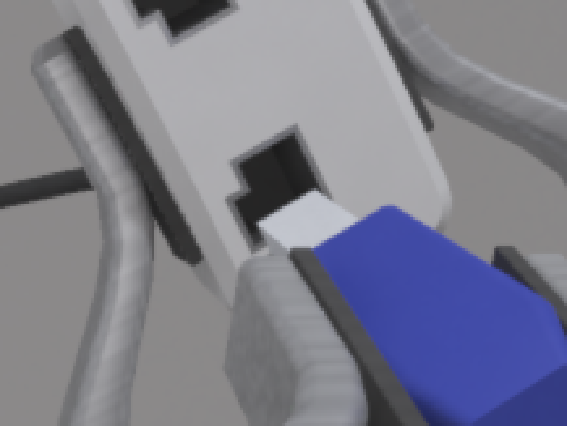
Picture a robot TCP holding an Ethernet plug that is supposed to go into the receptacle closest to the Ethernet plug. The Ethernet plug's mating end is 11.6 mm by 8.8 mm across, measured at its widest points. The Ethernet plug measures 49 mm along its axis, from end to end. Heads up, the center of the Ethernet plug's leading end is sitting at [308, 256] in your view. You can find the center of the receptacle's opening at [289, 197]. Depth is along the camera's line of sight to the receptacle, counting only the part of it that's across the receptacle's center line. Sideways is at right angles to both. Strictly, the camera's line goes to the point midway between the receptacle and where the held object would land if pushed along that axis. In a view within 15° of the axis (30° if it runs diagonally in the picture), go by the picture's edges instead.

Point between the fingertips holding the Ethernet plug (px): [392, 305]
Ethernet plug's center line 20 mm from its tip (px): [384, 318]
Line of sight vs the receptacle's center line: 19 degrees
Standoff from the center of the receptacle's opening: 15.1 mm
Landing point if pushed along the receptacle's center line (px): [267, 229]
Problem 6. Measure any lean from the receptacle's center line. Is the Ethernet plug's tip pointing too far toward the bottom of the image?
No
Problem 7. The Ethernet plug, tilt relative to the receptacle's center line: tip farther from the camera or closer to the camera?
Closer
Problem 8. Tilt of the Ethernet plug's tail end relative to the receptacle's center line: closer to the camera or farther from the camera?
Farther
